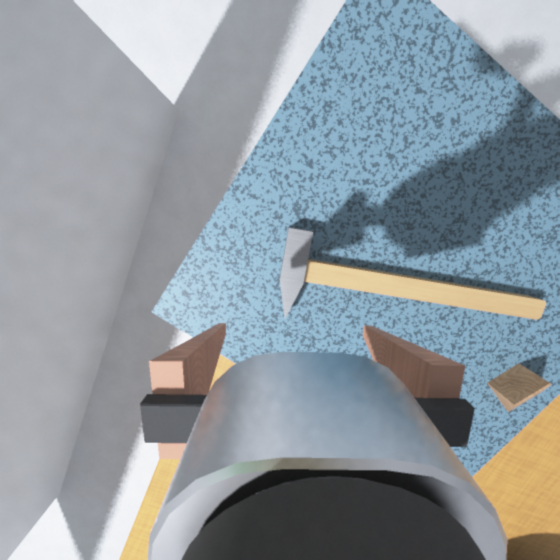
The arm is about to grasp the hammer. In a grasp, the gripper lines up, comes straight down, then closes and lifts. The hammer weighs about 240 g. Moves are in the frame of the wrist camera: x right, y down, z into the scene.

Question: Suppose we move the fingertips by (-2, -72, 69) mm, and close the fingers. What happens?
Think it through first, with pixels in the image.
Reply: Open fingertips: (239, 230) and (336, 231)
Their height above the table: 9 mm
Way in: clear.
The fingers overlap it by 11 mm from their tips.
Width at the pads: 20 mm
Once gripped, the pads press on it head-on.
Weight: about 240 g
Center of mass: (313, 269), 36 mm horizontally from the middle of where it's gripped
The pads can hold that.
Answer: It's held firmly, and lifts cleanly.

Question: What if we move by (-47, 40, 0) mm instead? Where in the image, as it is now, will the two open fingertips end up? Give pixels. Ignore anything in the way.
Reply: (149, 394) and (286, 396)

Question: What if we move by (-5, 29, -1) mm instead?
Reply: (217, 377) and (356, 379)
